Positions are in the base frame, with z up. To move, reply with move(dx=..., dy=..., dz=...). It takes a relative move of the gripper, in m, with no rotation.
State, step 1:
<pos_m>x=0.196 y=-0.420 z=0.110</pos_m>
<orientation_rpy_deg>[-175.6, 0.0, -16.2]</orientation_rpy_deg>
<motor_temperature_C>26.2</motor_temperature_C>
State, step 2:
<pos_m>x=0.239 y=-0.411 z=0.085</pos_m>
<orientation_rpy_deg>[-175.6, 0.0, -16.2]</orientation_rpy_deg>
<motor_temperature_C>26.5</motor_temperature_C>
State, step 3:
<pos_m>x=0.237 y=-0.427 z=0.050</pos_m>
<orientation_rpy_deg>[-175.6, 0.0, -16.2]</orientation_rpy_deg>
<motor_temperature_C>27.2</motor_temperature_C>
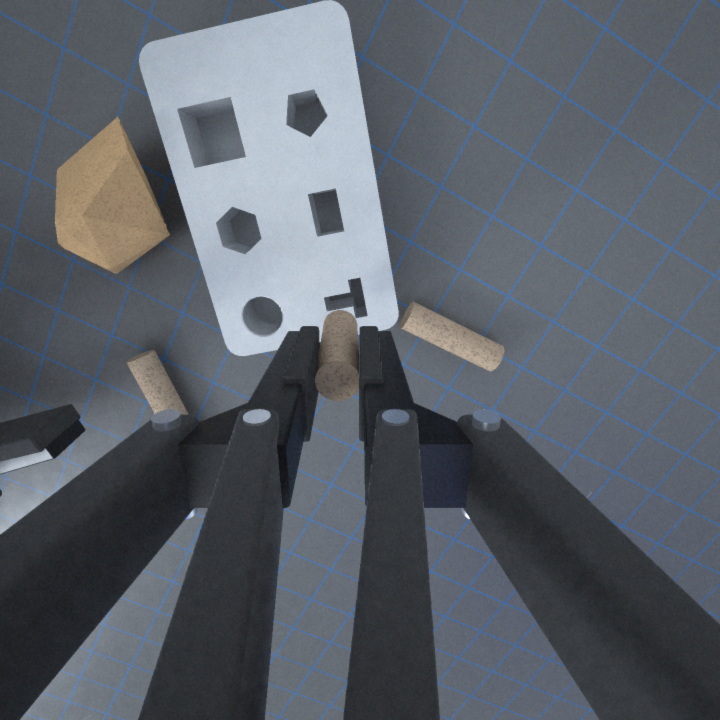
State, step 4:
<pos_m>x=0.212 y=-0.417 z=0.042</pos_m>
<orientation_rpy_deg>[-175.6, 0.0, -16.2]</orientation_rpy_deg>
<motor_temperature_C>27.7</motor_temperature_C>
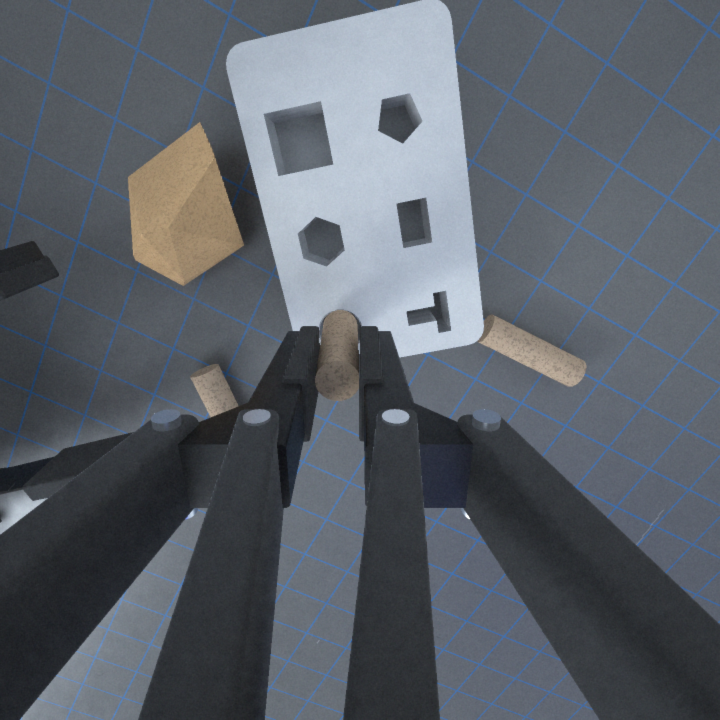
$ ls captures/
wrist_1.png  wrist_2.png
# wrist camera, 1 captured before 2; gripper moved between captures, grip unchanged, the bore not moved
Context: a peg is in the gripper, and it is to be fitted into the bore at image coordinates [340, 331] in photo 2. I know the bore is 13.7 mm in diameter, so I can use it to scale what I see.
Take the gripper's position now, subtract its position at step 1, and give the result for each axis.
x=0.016 y=0.003 z=-0.068
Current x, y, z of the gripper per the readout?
x=0.212 y=-0.417 z=0.042
